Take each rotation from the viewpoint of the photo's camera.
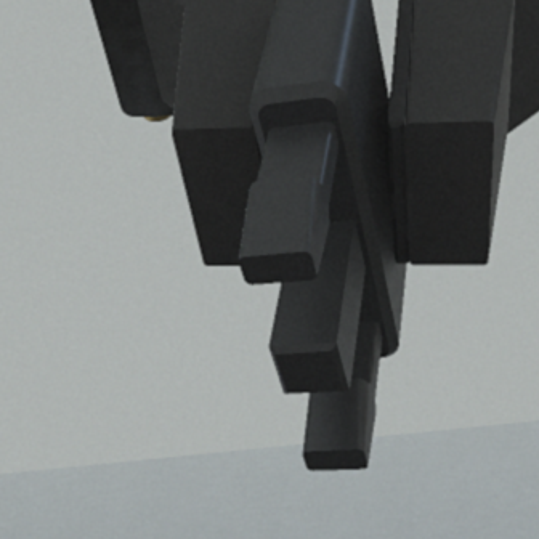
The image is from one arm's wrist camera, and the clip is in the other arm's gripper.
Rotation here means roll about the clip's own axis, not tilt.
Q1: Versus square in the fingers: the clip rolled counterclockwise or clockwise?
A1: counterclockwise
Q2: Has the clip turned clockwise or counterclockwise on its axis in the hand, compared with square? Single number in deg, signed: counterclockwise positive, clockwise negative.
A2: 7
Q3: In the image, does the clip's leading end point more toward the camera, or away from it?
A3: toward
